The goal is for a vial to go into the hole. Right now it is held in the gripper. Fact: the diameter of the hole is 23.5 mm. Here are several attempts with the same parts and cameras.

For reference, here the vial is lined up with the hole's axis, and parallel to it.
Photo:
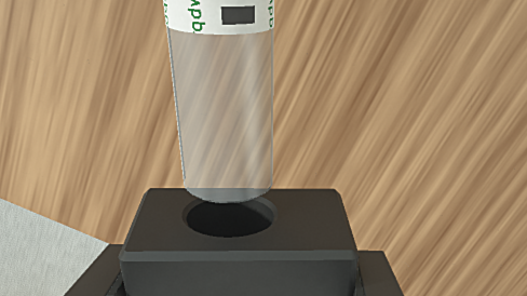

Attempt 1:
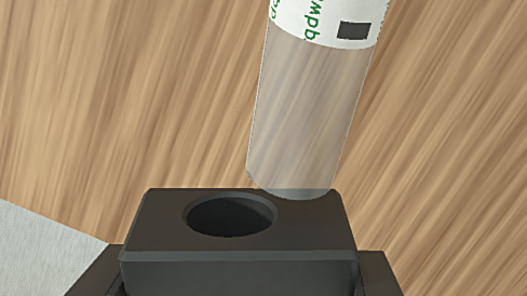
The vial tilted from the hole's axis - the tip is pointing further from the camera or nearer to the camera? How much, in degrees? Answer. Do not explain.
11° further
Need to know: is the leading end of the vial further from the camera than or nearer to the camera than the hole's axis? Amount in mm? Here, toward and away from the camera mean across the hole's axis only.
0.1 mm further
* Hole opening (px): [230, 212]
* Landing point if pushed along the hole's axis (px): [288, 212]

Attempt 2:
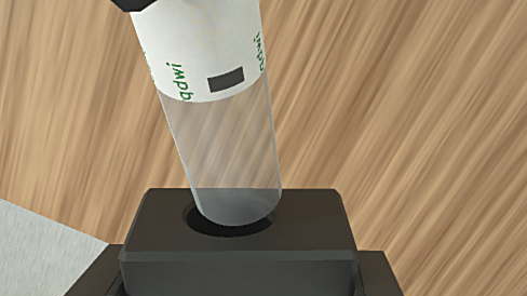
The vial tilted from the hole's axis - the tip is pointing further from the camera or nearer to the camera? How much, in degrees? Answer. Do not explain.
20° further
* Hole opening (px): [230, 212]
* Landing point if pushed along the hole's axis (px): [239, 212]

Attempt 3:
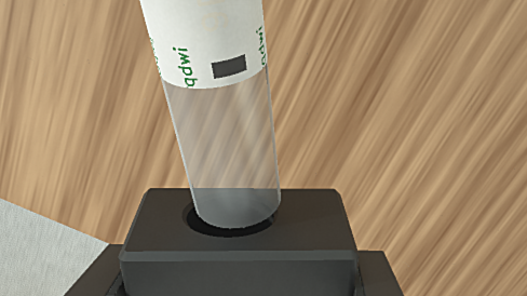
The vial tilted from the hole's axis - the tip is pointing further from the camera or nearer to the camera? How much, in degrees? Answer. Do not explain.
11° further
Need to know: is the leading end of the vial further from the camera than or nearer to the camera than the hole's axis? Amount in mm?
0.2 mm further
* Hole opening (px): [230, 212]
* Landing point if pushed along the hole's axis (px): [239, 212]

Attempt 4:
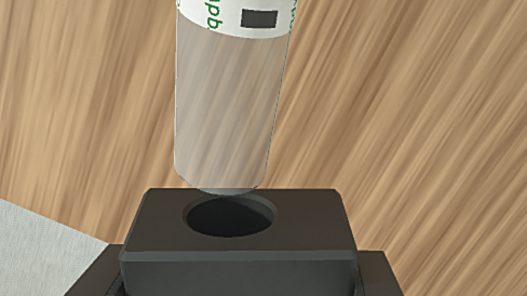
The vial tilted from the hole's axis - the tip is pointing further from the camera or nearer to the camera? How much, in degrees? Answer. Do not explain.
13° further
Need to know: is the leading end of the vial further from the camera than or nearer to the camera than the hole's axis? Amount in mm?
1.2 mm nearer
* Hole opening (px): [230, 212]
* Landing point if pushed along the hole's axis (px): [223, 215]
